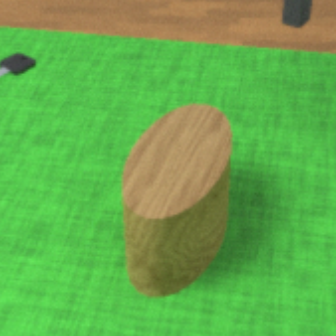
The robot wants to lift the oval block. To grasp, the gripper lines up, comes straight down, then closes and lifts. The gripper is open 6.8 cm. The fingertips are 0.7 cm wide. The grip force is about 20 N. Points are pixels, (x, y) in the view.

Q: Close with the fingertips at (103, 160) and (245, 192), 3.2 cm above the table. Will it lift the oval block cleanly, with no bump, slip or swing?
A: Yes.
